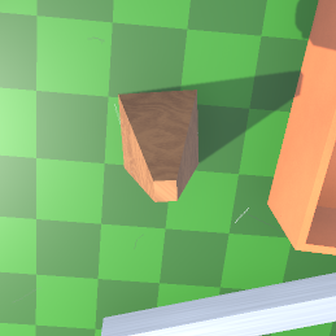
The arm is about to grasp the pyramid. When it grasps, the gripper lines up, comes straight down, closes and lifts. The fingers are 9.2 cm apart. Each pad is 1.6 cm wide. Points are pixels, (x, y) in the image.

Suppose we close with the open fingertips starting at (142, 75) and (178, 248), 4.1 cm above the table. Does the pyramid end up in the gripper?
Yes.
